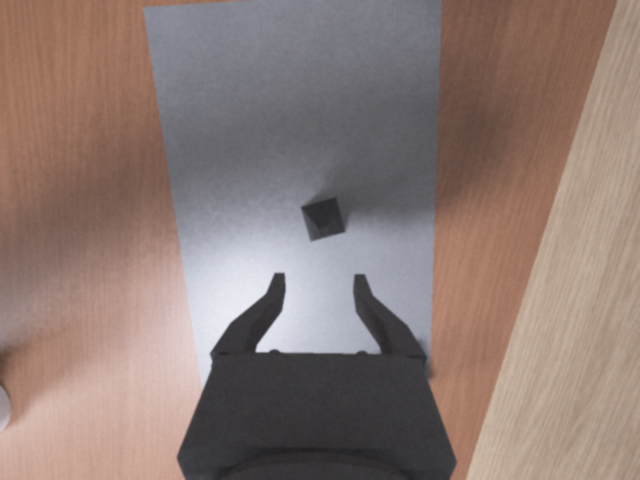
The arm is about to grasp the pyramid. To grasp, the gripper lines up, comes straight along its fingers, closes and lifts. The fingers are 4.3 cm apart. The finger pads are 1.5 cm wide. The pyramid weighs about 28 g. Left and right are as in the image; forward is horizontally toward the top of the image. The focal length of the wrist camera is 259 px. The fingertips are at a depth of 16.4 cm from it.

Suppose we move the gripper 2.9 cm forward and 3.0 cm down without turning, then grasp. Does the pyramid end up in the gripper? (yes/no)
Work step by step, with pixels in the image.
Open fingertips: (290, 229) and (349, 230)
Their height above the table: 5.0 cm
Way in: clear.
The fingers overlap it by 1.9 cm from their tips.
Width at the pads: 1.6 cm
Once gripped, the pads press on it about 15° from head-on.
Weight: about 28 g
Center of mass: (323, 222)
The pads can hold that.
Answer: yes
